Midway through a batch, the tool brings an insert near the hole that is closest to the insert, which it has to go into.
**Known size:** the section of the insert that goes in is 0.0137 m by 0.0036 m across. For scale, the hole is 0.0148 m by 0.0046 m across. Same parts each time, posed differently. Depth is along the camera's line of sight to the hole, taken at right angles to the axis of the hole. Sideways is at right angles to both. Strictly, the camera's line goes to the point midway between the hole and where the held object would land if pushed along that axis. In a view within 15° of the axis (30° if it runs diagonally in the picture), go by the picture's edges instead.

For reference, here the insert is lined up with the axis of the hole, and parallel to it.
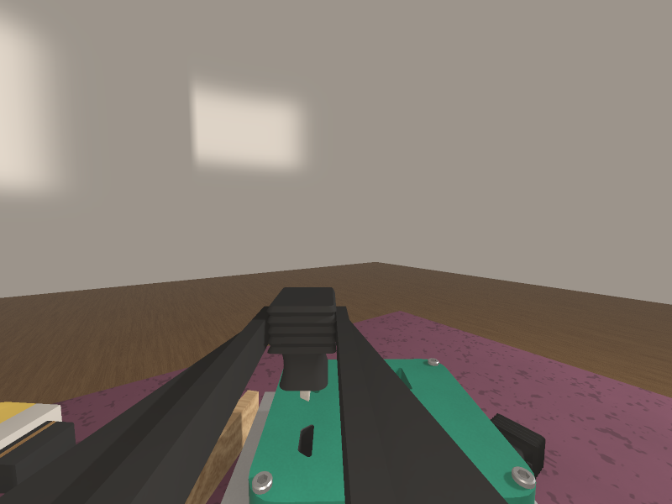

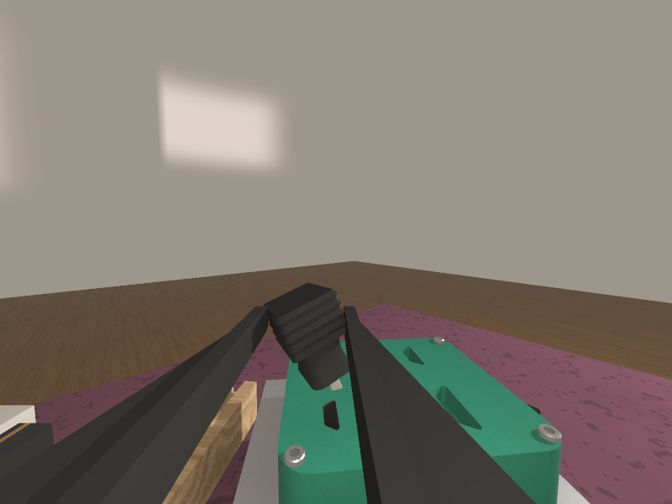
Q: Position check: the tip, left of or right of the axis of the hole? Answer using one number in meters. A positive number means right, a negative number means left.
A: 0.0003

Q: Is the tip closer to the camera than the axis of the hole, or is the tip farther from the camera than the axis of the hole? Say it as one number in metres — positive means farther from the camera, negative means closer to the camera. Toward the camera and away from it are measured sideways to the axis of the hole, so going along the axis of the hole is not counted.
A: 0.0042

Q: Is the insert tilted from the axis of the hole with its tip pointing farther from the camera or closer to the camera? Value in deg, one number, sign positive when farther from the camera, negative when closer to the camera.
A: 3

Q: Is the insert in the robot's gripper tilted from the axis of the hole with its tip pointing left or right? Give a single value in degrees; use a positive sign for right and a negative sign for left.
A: 21

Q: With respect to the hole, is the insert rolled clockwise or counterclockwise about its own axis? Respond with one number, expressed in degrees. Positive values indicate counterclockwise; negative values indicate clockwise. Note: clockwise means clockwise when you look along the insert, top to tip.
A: 19

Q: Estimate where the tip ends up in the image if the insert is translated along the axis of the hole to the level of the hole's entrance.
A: (331, 406)

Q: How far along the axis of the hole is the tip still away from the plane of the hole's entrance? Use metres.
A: 0.0095 m

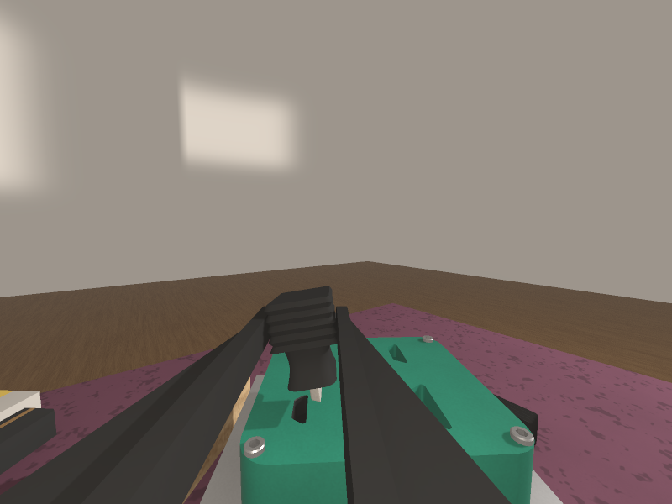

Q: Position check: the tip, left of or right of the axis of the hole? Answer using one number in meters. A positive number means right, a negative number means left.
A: 0.0061

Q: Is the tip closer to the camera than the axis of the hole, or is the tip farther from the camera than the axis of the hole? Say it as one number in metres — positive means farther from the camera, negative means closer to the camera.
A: -0.0008

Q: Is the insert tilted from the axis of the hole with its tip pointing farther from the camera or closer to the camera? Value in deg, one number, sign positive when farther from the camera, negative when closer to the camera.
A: -6

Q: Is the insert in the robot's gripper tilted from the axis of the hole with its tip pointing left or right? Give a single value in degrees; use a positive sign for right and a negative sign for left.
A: 8

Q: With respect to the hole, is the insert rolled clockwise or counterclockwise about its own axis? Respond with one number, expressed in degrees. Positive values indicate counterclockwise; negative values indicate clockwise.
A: -2

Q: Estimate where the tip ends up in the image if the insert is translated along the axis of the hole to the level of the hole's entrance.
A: (316, 408)

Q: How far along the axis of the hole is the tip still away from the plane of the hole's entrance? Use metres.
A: 0.0064 m

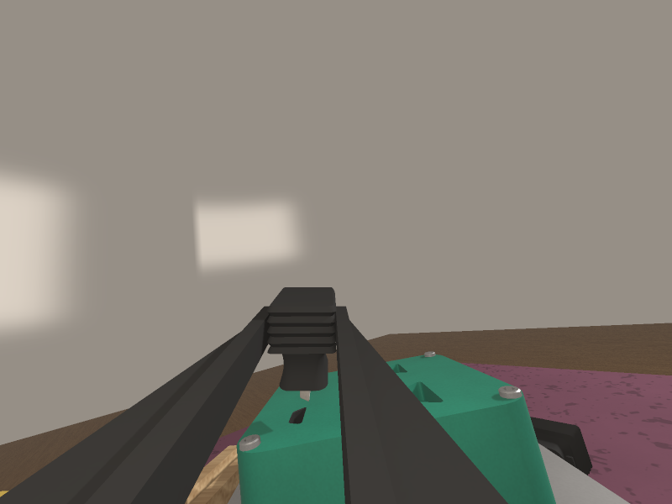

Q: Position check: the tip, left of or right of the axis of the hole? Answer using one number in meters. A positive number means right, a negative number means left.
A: 0.0043

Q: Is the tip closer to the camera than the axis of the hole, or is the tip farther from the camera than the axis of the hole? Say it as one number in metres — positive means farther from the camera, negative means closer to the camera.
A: -0.0027

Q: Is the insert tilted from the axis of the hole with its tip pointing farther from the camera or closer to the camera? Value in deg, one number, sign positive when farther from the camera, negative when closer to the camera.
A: 19

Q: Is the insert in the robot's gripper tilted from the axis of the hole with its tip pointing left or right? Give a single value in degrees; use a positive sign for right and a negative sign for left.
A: -7

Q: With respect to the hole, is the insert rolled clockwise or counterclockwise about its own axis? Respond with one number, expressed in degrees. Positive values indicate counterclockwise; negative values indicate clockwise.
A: 0

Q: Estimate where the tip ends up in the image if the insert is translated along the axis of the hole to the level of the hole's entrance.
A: (309, 415)

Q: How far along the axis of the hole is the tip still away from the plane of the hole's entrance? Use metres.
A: 0.0087 m

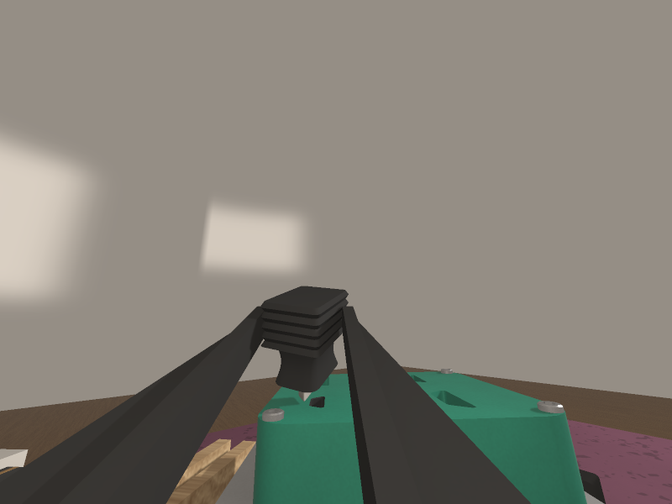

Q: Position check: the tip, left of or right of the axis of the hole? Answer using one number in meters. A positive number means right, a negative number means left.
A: -0.0031

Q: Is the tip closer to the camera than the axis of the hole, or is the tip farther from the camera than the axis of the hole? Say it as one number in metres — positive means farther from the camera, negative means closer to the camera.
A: 0.0038

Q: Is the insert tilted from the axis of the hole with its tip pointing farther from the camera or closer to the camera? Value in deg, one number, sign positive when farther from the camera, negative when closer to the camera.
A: 22

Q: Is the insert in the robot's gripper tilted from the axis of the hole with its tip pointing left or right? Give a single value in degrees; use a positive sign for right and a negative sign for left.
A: 0

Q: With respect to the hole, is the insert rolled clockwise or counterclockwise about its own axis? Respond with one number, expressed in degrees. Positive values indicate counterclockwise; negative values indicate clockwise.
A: -23

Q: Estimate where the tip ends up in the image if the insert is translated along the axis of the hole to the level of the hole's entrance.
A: (308, 399)

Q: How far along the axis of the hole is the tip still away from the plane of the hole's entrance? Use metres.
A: 0.0032 m

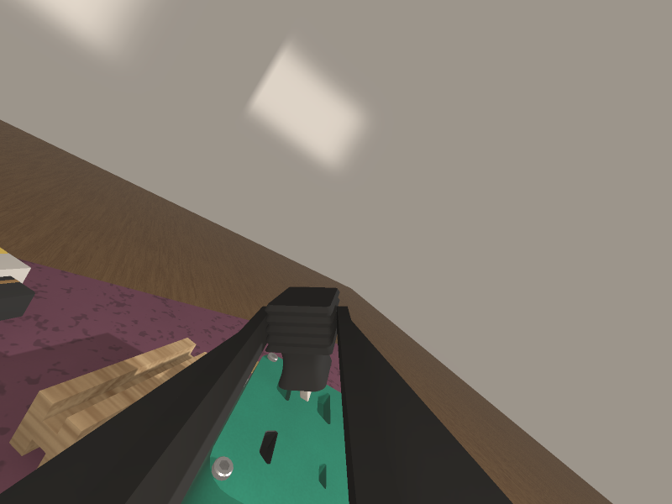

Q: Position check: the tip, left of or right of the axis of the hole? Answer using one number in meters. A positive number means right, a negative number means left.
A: 0.0015

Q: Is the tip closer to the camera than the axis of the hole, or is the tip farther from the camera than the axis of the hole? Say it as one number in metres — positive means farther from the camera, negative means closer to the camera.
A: 0.0011

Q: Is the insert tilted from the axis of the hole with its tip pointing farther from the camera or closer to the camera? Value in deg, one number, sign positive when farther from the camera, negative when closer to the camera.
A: 10

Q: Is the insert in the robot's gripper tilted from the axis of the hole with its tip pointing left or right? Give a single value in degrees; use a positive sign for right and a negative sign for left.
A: 30

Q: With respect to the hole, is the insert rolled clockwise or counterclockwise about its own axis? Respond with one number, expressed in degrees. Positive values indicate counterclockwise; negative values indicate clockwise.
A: -7

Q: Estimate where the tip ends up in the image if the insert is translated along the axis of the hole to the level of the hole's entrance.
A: (272, 444)

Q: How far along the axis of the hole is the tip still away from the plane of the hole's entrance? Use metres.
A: 0.0249 m

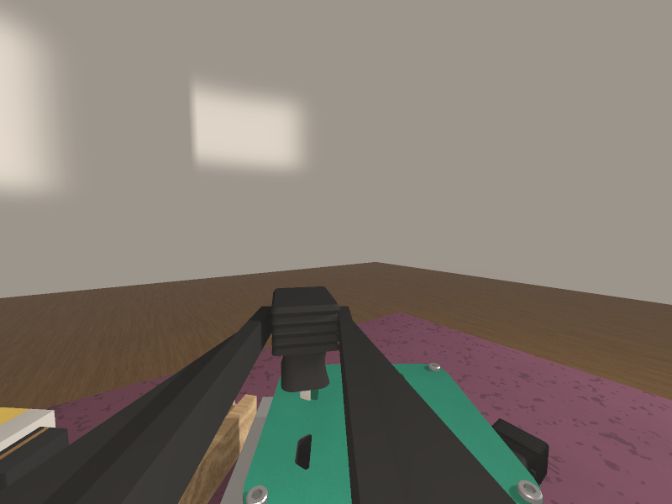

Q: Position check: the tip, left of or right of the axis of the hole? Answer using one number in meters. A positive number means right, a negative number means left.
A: 0.0002

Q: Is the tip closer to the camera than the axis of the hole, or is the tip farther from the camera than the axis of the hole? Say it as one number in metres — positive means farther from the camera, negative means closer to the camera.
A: 0.0035

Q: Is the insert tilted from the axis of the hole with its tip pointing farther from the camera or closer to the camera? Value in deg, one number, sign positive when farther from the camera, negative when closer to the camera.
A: 0

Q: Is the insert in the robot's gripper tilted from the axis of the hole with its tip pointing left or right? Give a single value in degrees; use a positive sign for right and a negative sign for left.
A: 0

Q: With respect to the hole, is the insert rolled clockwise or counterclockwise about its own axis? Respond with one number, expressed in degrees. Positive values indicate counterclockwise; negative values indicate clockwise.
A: 11

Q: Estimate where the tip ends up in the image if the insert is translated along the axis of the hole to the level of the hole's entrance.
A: (304, 442)

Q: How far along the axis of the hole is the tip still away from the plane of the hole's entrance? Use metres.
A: 0.0210 m

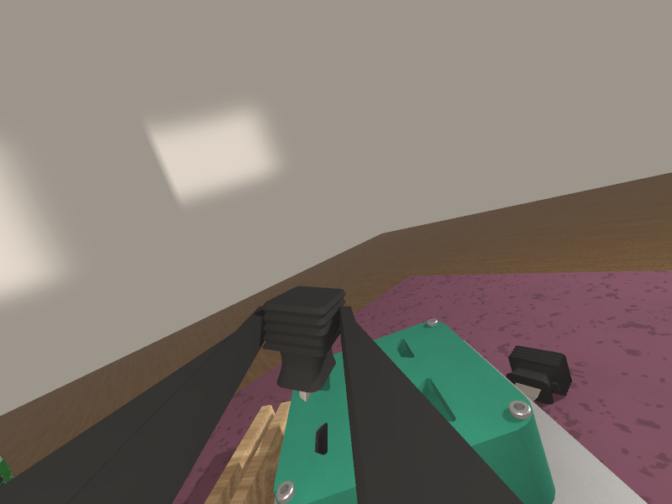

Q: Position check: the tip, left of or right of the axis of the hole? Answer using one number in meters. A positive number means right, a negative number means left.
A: 0.0025

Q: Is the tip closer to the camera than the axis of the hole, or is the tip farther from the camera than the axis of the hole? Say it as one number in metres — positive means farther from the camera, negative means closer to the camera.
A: -0.0053

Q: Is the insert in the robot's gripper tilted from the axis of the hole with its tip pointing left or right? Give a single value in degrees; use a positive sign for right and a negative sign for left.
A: -20

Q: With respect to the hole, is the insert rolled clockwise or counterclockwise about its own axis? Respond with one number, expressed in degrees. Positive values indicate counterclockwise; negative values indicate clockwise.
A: -17

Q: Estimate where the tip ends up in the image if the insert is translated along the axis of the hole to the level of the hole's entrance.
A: (331, 444)

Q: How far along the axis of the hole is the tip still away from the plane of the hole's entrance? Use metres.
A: 0.0244 m
